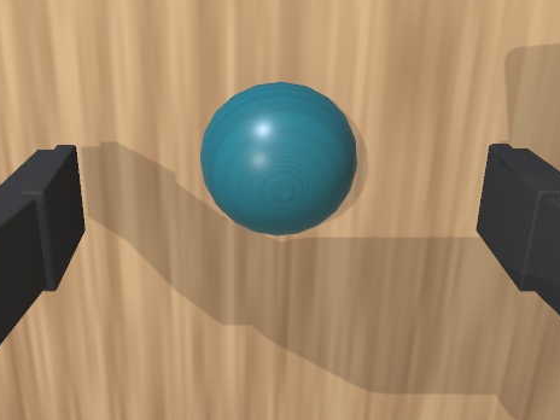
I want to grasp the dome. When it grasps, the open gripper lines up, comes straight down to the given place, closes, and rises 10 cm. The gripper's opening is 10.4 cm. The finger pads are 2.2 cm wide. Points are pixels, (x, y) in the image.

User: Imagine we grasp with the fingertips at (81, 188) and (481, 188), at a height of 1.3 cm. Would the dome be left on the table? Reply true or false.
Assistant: true
